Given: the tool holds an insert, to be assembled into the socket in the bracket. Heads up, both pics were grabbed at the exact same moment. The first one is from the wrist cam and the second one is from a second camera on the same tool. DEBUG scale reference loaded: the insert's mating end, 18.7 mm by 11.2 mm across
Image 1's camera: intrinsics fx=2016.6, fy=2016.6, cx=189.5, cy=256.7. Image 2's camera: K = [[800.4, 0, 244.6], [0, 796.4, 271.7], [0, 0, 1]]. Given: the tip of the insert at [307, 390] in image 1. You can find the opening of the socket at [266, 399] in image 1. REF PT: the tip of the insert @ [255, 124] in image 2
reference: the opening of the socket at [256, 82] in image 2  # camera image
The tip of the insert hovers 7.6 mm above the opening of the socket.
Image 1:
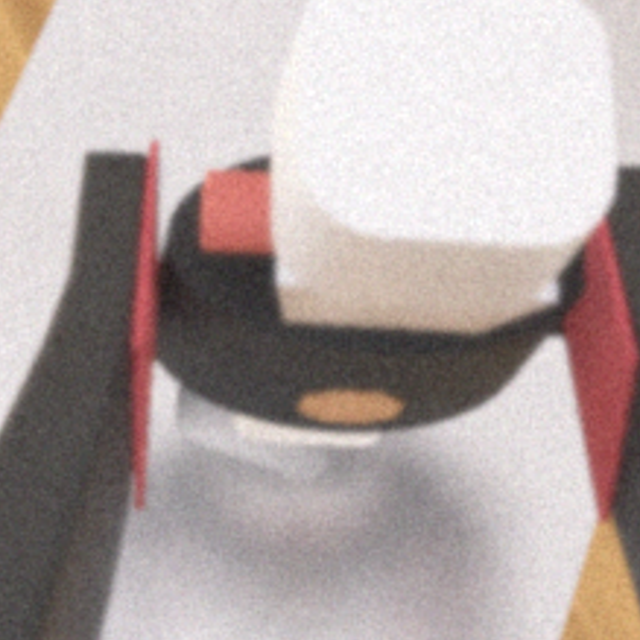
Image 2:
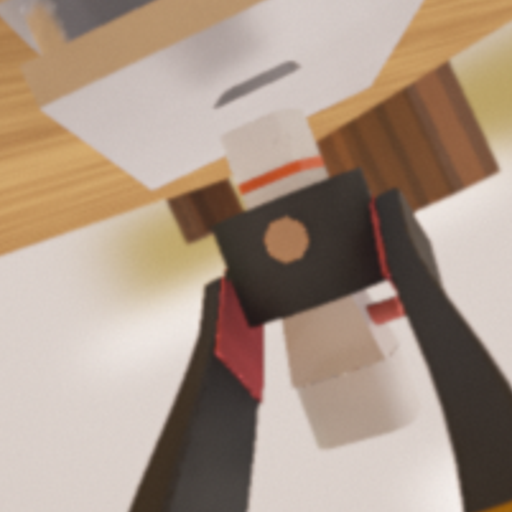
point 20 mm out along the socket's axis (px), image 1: [277, 331]
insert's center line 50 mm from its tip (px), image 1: [407, 197]
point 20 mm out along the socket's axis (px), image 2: [298, 170]
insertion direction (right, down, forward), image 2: [-0.43, -0.90, 0.00]
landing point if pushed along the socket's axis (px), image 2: [239, 91]
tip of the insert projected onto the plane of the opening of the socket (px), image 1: [302, 414]
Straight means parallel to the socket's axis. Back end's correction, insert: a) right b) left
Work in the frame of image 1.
b
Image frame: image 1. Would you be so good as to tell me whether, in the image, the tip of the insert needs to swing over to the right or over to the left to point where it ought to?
It needs to swing 4.5° over to the right.
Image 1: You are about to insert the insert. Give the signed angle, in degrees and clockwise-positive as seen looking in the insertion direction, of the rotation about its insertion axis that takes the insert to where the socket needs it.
+19.3°
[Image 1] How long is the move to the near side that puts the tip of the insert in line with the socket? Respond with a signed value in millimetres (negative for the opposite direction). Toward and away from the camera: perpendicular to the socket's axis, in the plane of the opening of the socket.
-0.8
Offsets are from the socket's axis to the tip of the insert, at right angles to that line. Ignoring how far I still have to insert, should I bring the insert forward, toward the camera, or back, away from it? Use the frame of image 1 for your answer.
I should bring it back.
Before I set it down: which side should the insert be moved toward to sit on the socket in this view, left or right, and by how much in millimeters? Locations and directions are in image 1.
Left, 3.9 millimeters
